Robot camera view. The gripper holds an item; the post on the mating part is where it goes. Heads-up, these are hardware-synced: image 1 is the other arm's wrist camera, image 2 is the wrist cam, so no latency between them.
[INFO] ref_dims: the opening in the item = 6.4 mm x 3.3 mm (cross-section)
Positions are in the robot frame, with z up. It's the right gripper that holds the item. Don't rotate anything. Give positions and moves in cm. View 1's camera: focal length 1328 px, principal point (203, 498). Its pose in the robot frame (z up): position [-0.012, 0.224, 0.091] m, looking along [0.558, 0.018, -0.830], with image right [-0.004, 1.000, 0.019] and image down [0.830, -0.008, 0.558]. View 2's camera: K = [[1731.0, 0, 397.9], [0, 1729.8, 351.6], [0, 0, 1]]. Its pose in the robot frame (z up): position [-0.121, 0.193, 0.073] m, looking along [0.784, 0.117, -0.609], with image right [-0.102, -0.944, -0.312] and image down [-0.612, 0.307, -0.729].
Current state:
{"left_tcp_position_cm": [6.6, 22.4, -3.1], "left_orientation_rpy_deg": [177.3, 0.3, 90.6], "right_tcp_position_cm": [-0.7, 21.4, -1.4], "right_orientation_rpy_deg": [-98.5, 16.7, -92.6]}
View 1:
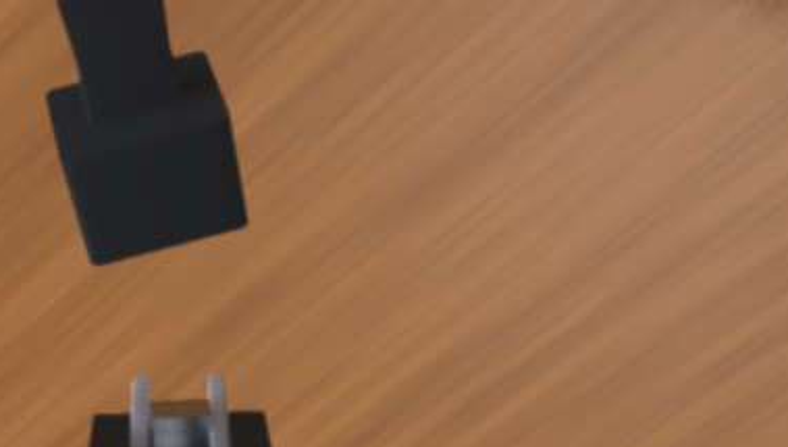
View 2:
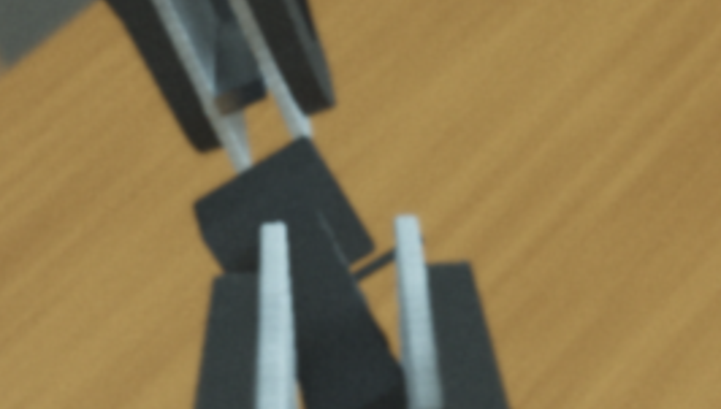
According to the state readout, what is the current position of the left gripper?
[6.6, 22.4, -3.1]
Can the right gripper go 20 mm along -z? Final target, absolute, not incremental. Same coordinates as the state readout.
[-0.7, 21.4, -3.4]
